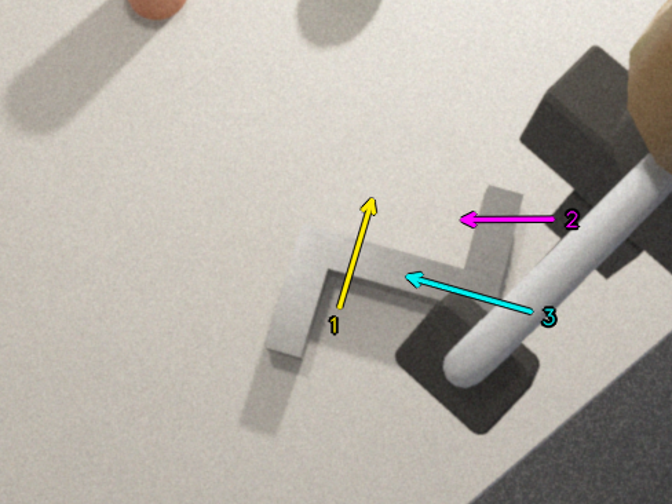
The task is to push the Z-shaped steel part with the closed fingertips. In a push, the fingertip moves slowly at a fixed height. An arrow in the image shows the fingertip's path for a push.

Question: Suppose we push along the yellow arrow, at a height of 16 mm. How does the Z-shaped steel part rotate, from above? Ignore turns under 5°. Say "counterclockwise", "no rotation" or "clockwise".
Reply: clockwise
